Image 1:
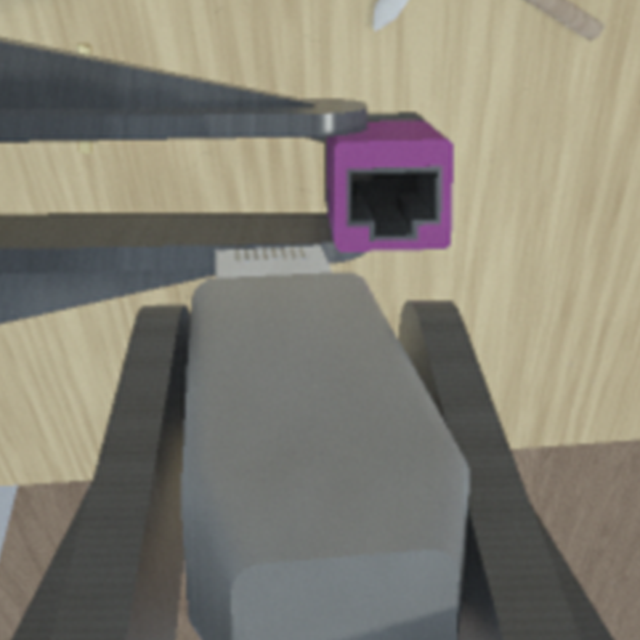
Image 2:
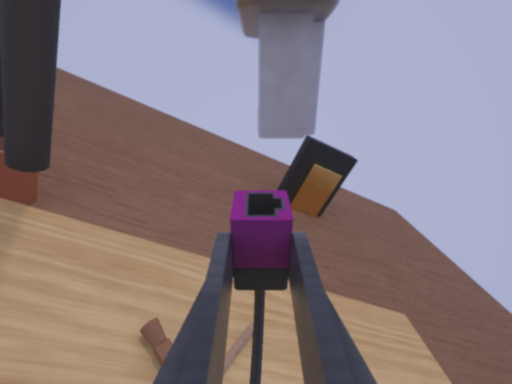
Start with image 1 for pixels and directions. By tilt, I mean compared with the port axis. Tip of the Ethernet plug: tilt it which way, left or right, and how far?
5° to the right
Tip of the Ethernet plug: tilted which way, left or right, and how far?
5° to the left
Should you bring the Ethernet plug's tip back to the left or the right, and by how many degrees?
The right, 5°
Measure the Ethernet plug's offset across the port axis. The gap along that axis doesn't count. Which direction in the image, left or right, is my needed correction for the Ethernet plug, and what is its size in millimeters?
Right, 17.6 mm
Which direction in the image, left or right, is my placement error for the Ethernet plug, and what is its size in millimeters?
Left, 17.6 mm
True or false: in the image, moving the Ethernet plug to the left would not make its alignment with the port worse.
False
